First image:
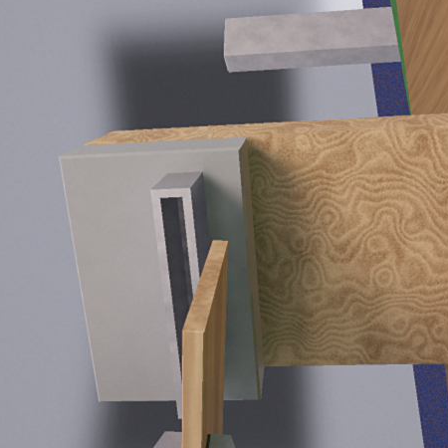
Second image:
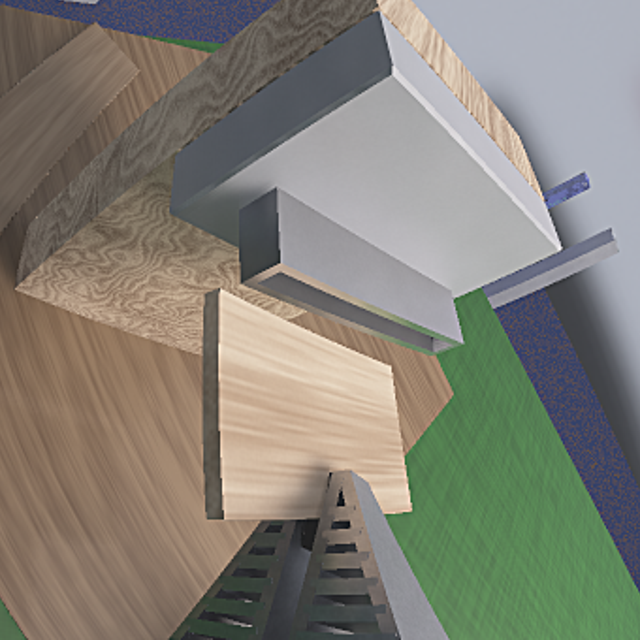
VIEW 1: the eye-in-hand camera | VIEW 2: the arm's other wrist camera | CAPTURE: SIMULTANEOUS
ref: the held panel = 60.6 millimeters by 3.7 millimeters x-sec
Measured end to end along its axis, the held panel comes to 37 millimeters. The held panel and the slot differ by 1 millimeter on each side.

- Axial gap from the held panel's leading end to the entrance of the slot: 3.1 mm

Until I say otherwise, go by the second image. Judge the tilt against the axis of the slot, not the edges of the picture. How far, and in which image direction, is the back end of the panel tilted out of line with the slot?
2° to the left

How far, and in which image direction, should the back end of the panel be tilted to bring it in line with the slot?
2° to the right
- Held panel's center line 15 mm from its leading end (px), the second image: (321,408)
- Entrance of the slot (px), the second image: (373,321)
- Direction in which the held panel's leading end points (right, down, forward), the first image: [0.02, -0.21, 0.98]
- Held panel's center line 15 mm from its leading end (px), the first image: (209,390)

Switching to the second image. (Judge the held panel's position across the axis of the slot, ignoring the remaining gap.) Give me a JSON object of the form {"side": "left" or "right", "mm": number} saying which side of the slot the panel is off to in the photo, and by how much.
{"side": "left", "mm": 12.6}

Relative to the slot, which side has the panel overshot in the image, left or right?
Left
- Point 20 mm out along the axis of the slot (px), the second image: (388,411)
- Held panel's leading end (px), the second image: (315,338)
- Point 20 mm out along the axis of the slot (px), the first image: (162,360)
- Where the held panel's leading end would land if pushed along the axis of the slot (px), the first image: (219,341)

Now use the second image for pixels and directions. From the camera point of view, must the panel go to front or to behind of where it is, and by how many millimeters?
To behind, 2.5 mm

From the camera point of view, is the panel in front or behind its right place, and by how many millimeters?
In front, 2.5 mm
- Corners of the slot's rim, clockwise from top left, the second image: (257,283), (280,271), (453,345), (434,352)

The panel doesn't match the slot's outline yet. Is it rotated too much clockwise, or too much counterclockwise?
It's rotated too much clockwise.

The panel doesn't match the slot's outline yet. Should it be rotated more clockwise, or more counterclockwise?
It should be rotated more counterclockwise.
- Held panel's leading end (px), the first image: (217,348)
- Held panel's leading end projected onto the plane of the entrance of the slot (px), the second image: (313,324)
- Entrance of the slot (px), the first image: (183,310)
